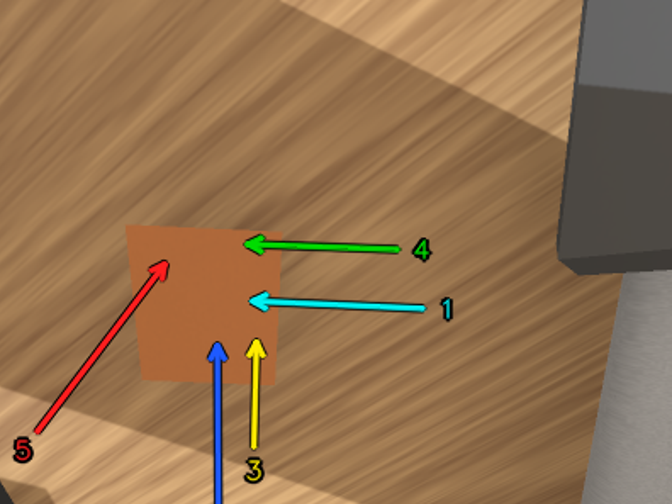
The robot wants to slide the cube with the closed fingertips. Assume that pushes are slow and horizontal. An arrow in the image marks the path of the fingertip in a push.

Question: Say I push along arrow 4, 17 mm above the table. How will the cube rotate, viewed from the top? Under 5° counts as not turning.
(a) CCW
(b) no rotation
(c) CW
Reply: a
